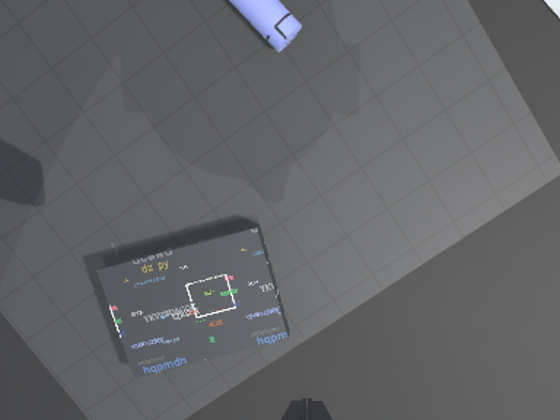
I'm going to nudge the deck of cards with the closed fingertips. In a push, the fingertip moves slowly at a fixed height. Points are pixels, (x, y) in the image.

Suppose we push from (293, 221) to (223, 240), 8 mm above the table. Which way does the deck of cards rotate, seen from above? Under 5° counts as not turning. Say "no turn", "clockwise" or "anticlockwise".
anticlockwise
